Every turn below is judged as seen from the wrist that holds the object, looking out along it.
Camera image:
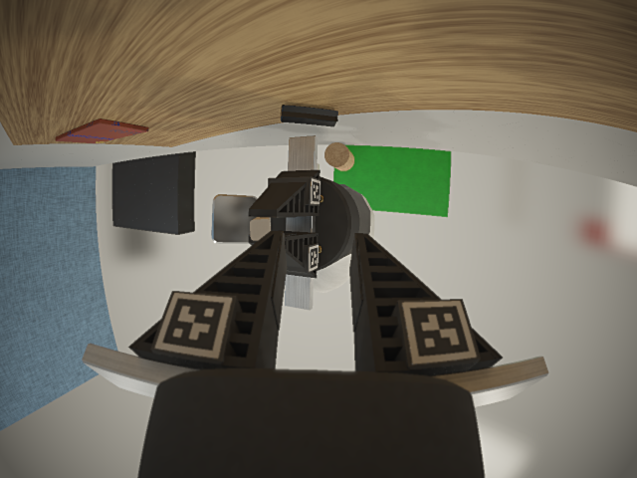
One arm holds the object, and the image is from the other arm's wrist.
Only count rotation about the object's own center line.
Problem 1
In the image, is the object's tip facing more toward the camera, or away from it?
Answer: Toward
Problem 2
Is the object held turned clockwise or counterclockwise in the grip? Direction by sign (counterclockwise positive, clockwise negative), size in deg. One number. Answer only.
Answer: -4.9
